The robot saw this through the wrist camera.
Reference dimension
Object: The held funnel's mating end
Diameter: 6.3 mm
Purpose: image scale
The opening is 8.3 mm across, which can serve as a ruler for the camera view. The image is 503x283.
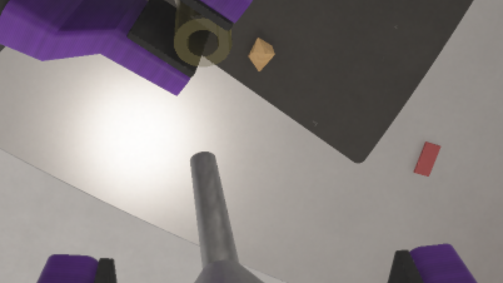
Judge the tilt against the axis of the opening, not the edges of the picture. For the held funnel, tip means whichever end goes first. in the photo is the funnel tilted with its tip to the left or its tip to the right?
left
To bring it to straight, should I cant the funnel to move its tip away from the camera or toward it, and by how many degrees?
Tip away from the camera, 7°
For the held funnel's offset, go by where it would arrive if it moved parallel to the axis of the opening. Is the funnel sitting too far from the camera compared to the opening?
No
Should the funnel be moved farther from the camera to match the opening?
Yes
